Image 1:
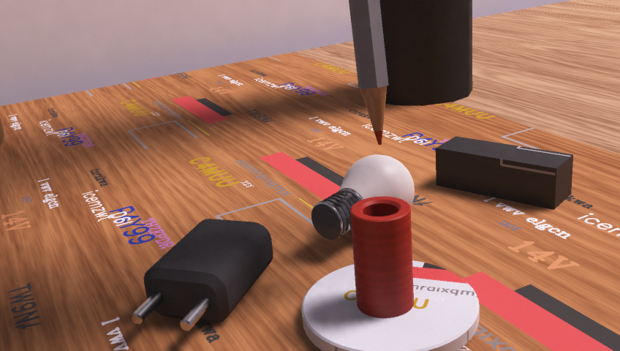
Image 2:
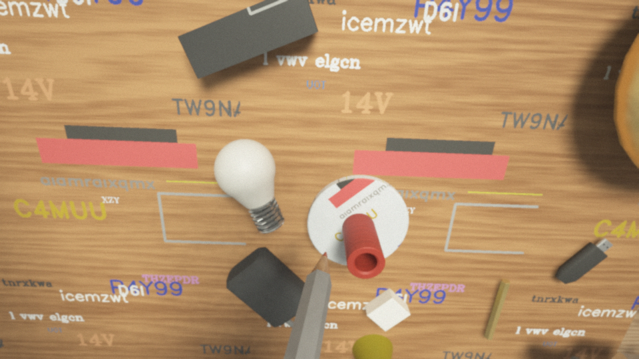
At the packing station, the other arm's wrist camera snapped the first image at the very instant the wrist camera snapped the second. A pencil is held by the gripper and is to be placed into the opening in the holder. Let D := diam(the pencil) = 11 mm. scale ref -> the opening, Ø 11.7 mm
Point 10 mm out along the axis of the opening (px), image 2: x=369, y=276
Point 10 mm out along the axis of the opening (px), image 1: x=378, y=179
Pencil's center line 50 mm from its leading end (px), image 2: x=307, y=334
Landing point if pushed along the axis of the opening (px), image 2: x=324, y=237
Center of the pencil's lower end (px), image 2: x=325, y=252
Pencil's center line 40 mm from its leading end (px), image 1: x=367, y=31
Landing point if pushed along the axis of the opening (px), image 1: x=381, y=177
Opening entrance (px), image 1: x=380, y=207
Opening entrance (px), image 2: x=366, y=263

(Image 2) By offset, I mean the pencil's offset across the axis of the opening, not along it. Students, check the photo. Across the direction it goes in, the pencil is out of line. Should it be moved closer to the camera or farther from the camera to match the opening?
Farther

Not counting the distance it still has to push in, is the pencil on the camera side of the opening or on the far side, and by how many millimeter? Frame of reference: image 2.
On the camera side, 19 mm.
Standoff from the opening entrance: 13 mm

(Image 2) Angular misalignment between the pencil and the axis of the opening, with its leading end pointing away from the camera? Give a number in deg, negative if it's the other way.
3

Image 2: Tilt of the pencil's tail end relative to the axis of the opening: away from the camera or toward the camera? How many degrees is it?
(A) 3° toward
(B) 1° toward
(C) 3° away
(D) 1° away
A
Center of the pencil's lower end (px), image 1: x=379, y=144

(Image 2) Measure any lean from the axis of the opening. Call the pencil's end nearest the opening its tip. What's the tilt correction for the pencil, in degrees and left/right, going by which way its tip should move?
8° left

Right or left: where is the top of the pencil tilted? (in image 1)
left

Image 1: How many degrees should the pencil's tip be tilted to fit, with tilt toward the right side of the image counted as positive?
-3°
